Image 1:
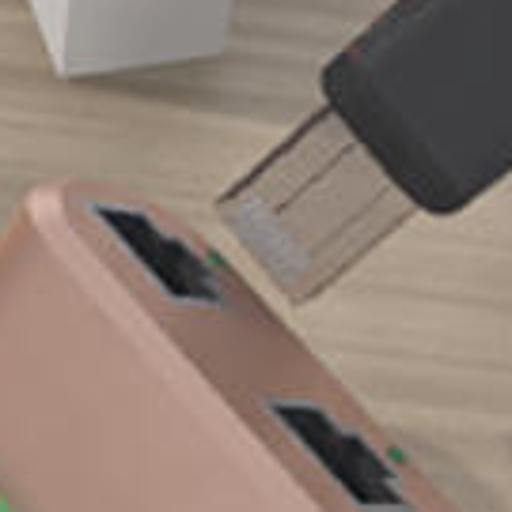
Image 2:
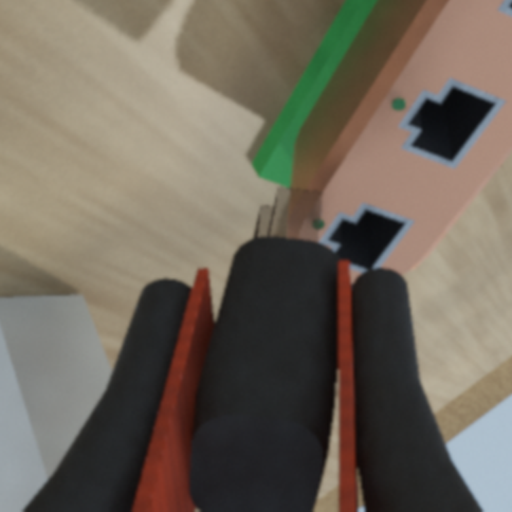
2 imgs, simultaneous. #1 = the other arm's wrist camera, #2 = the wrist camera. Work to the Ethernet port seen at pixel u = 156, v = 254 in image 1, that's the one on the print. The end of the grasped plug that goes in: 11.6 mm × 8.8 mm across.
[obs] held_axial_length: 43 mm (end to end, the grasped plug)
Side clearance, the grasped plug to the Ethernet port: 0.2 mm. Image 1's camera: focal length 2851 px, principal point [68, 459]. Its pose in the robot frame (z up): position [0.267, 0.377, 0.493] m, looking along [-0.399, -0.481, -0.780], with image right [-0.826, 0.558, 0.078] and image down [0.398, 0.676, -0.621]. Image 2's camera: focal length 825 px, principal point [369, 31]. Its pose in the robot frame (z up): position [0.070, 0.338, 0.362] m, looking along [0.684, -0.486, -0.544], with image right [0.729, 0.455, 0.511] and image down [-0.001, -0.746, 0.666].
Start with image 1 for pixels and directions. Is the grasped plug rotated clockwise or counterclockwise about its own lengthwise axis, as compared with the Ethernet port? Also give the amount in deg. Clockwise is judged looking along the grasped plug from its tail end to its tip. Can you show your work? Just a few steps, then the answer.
Across its tip, its midline runs from [221, 203] to [304, 303]
Matched to the Ethernet port, that would run from [231, 203] to [294, 303]
So it's rolled about 20° counterclockwise
Answer: counterclockwise, 20°
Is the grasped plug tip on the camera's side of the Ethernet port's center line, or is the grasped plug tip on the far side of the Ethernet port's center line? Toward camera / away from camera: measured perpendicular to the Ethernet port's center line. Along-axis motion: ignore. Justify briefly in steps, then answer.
Image 1: tip at [262, 253], Ethernet port at [156, 254]
Image 2: tip at [297, 221], Ethernet port at [368, 240]
Let g be the gap along the axis, d the offset away from image 1's camera, and s the offset to the right in image 1
s ≈ 7.4 mm
In image 1 it looks 5.5 mm out along the axis: 0.94 g + 0.35 d - 0.01 s = 5.5
In image 2 it looks -10.3 mm across the axis (right is positive): -1.0 d - 0.08 s = -10.3
Solving: g = 2.3 mm, d = 9.7 mm
Answer: far side
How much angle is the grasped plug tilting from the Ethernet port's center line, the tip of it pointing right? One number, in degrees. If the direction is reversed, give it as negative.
-12
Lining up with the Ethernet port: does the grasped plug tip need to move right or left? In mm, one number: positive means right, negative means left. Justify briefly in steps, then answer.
Tip at [262, 253], Ethernet port at [156, 254]
Gap along the axis ≈ 2.2 mm
Pushed straight in, it lands at [248, 272]
Its miss has a component of 85.2 px right
Scale that way ≈ 11.45 px/mm
Offset = 85.2 / 11.45 = 7.4 mm
Answer: -7.4
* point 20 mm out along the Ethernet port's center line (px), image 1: [287, 69]
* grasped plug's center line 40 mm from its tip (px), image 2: [259, 450]
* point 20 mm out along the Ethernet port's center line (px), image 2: [370, 355]
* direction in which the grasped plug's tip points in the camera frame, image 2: [0.02, -0.37, 0.93]
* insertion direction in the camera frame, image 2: [-0.01, -0.55, 0.83]
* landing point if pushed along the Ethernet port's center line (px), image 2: [298, 210]
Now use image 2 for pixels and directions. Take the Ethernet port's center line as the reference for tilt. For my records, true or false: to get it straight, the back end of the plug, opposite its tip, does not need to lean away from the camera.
False
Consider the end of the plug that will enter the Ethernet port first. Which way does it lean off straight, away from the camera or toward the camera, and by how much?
Away from the camera, 12°
